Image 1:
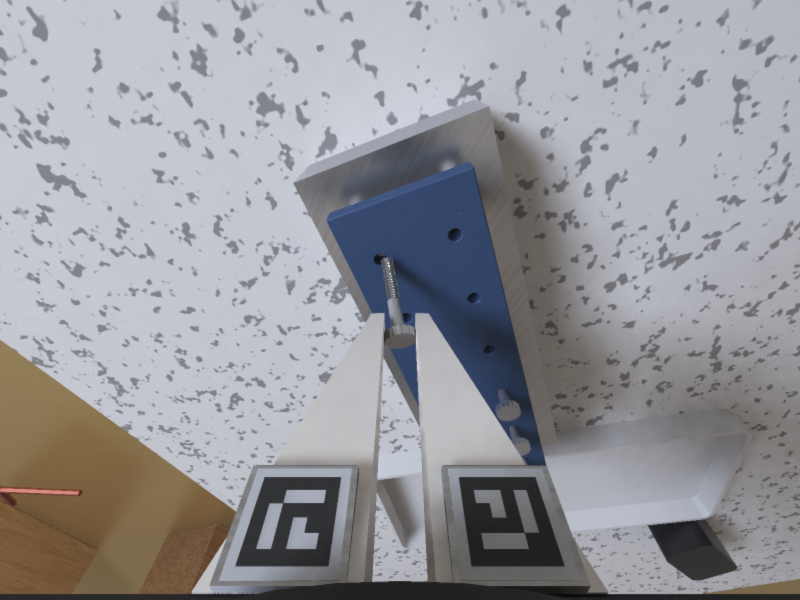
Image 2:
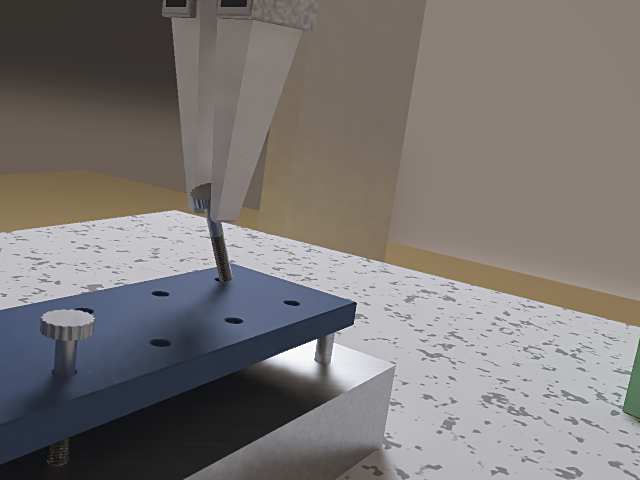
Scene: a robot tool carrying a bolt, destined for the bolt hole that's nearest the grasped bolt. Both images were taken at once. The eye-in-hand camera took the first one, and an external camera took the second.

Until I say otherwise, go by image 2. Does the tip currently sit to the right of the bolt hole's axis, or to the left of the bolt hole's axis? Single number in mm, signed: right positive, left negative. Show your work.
Tip at (226, 278), bolt hole at (222, 279)
Gap along the axis ≈ 0.9 mm
Pushed straight in, it lands at (225, 281)
Its miss has a component of 3.7 px right
Scale that way ≈ 3.42 px/mm
Offset = 3.7 / 3.42 = 1.1 mm
Answer: 1.1
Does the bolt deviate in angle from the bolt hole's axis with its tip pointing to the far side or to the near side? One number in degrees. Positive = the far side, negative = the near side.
21
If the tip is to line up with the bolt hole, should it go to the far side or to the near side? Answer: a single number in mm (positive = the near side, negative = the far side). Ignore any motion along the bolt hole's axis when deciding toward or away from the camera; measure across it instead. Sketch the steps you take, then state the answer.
Image 2: tip at (226, 278), bolt hole at (222, 279)
Image 1: tip at (386, 261), bolt hole at (380, 259)
Let g be the gap along the axis, d the offset away from image 2's camera, and s the offset to the right in image 2
s ≈ 1.1 mm
In image 2 it looks 0.4 mm out along the axis: 0.96 g + 0.27 d = 0.4
In image 1 it looks 2.0 mm across the axis (right is positive): -0.91 d + 0.42 s = 2.0
Solving: g = 0.9 mm, d = -1.7 mm
Answer: -1.7
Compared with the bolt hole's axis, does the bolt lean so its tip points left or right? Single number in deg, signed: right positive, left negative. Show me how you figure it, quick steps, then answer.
Tip at (226, 278)
20 mm back along its center line: (213, 221)
If it were straight, that would be at (233, 212)
The difference has a component of 18.6 px left
At about 3.57 px/mm, that's 18.6 / 3.57 = 5.2 mm
Its rear end leans asin(5.2 / 20) = 15° that way, so its tip points right
Answer: 15
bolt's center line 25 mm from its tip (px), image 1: (398, 327)
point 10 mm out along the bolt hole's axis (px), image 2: (226, 247)
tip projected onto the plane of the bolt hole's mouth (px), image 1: (386, 259)
